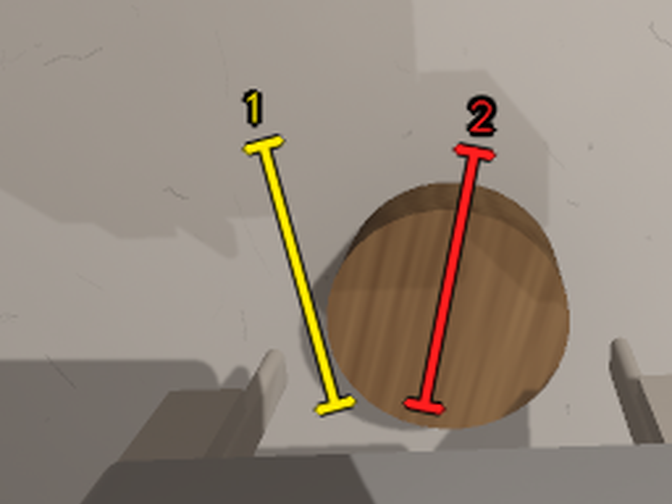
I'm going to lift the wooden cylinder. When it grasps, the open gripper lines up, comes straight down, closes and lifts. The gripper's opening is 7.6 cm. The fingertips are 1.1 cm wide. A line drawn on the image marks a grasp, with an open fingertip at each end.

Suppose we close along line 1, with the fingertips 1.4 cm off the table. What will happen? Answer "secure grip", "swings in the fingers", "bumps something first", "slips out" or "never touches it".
never touches it
